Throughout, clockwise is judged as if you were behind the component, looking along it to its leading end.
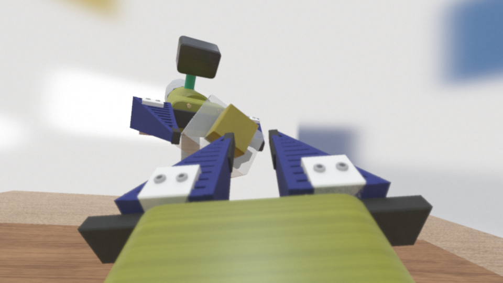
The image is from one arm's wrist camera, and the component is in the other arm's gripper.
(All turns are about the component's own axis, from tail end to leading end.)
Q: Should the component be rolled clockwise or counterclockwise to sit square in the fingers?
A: Clockwise
